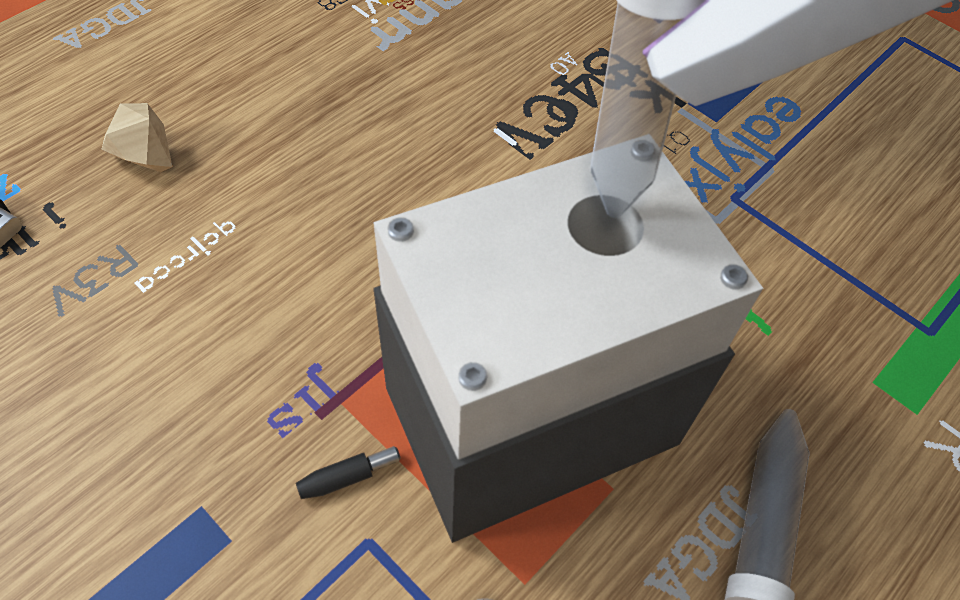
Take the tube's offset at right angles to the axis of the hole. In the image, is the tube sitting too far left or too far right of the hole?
Right
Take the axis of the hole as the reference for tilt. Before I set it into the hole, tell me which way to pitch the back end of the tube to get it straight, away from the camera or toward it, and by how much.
Toward the camera by 6°
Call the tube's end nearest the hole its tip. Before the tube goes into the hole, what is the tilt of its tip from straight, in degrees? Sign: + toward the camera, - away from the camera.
+6°
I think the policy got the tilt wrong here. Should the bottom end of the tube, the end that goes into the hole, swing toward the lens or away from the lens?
away
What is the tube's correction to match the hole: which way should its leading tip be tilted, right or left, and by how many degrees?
Left, 3 degrees
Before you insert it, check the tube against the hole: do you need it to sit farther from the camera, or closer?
Closer
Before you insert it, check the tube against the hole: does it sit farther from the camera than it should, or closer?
Farther
